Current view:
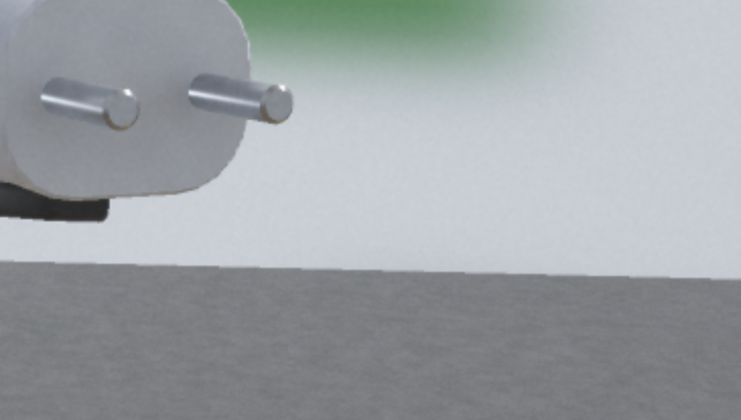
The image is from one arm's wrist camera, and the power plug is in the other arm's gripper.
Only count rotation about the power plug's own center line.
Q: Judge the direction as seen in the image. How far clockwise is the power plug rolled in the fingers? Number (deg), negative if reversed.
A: -5
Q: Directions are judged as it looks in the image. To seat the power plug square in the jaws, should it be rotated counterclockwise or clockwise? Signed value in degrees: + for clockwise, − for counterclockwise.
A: 5
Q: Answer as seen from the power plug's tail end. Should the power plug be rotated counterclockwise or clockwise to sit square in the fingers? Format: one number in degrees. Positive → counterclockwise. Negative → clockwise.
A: 5
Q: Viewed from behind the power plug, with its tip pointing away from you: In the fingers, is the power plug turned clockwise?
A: yes
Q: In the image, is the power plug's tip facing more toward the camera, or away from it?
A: toward
